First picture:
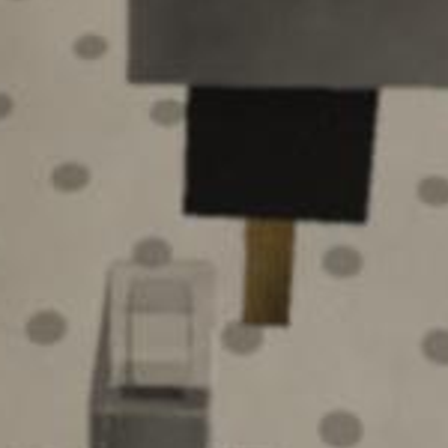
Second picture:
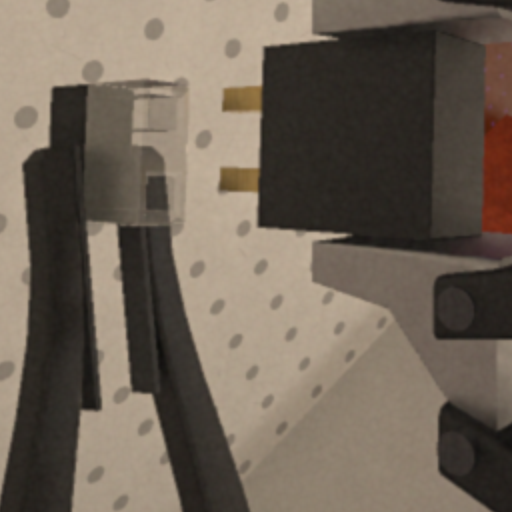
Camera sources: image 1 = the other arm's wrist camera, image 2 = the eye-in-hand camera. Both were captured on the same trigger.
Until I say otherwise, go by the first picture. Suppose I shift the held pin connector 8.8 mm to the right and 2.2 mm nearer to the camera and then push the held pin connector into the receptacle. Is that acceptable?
Not yet. That move goes the wrong way. Move the held pin connector 8.8 mm to the left and 2.2 mm nearer to the camera. Then slide it straight in.
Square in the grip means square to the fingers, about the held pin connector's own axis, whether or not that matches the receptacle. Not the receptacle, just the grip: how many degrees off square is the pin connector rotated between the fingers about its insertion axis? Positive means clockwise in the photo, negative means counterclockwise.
3.5°
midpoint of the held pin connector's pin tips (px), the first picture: [265, 271]
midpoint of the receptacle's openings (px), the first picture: [155, 328]
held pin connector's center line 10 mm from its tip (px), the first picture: [271, 163]
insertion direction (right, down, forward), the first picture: [0.00, 0.89, 0.46]
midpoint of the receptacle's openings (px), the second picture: [165, 153]
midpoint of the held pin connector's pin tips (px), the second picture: [229, 140]
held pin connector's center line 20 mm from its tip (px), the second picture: [332, 138]
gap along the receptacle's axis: 4.4 mm
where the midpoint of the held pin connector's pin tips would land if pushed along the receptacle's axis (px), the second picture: [210, 140]
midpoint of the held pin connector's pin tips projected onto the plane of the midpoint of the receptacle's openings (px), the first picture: [263, 315]
